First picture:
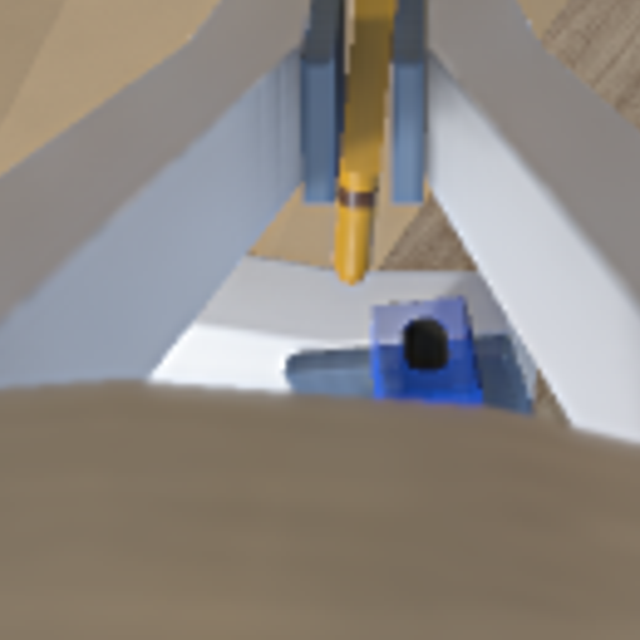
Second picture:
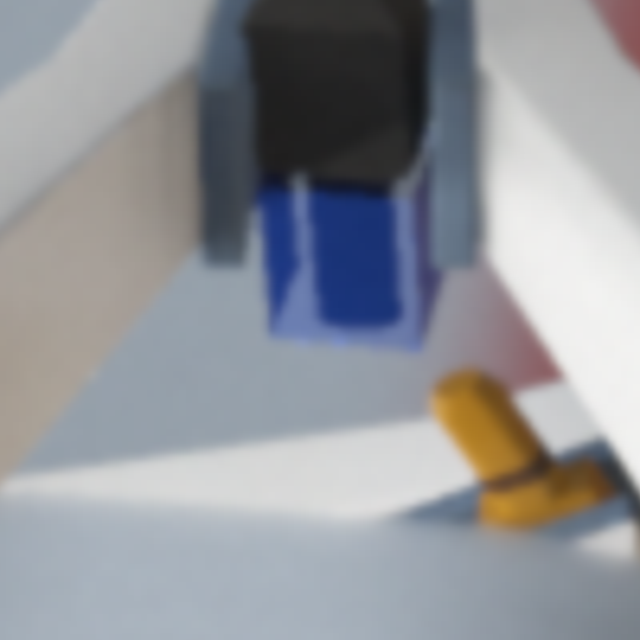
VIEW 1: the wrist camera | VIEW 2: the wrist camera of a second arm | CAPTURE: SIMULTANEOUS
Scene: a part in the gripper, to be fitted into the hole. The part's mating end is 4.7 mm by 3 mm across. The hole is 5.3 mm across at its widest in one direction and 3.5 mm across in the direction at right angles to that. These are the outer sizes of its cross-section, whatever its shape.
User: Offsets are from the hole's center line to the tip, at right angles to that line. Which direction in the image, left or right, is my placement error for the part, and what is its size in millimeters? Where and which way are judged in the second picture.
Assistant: Right, 5.5 mm
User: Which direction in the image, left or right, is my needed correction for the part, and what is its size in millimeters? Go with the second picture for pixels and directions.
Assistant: Left, 5.5 mm
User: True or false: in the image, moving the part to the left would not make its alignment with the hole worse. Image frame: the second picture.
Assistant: True
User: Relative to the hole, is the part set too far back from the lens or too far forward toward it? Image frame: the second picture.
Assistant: Too far forward toward the lens, 6.6 mm.
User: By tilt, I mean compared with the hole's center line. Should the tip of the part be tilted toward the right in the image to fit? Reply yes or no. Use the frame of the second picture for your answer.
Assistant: yes
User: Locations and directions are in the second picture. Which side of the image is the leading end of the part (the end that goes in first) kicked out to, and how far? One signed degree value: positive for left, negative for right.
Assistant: 26°
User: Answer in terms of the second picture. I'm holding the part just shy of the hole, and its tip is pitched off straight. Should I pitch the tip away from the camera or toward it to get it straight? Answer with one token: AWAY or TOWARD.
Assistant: AWAY
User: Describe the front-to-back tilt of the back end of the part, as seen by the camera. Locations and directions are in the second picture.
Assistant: Leaning away from the camera
